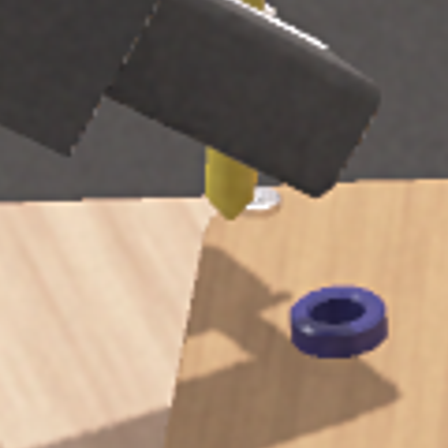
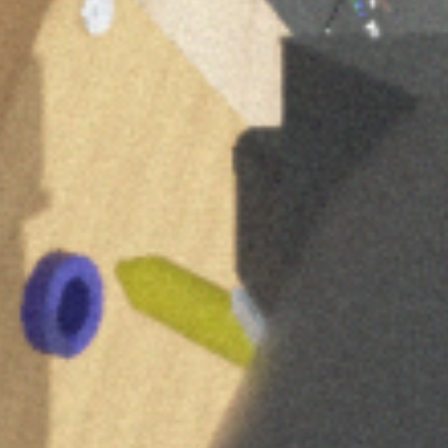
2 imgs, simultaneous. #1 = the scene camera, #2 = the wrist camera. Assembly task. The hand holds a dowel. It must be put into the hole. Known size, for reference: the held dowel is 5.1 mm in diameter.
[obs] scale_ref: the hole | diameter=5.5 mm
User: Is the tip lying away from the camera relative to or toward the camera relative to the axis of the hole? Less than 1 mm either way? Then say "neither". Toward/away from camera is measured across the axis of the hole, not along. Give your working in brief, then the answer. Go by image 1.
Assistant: Image 1: tip at [229, 215], hole at [337, 308]
Image 2: tip at [118, 266], hole at [77, 307]
Let g be the gap along the axis, d the offset away from image 1's camera, and s the offset to the right in image 1
s ≈ -9.9 mm
In image 1 it looks 10.1 mm out along the axis: 0.87 g + 0.5 d + 0.01 s = 10.1
In image 2 it looks -4.1 mm across the axis (down is positive): -0.99 d + 0.1 s = -4.1
Solving: g = 9.9 mm, d = 3.1 mm
Answer: Away
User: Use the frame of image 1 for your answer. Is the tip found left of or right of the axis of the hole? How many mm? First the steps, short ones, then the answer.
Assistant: Tip at [229, 215], hole at [337, 308]
Gap along the axis ≈ 10.0 mm
Pushed straight in, it lands at [238, 301]
Its miss has a component of 98.3 px left
Scale that way ≈ 9.91 px/mm
Offset = 98.3 / 9.91 = 9.9 mm
Answer: Left, 9.9 mm
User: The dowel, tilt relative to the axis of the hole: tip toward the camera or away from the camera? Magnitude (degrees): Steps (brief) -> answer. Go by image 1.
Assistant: If it were straight, the dowel would be seen about 61° from end-on
It's seen about 48° from end-on
Its tail end leans 61 - 48 = 13° toward the camera, so its tip points away from the camera
Answer: Away, 13°
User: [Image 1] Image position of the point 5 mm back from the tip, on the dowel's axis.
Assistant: [231, 178]
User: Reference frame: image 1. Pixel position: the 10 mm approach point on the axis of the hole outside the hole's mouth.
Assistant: [329, 221]
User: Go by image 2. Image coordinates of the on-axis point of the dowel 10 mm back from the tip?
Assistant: [216, 319]
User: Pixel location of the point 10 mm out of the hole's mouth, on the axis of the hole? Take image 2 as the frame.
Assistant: [166, 329]
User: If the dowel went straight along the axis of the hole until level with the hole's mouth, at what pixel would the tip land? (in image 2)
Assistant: [28, 247]
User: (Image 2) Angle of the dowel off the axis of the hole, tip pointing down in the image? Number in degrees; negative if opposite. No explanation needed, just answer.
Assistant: -14
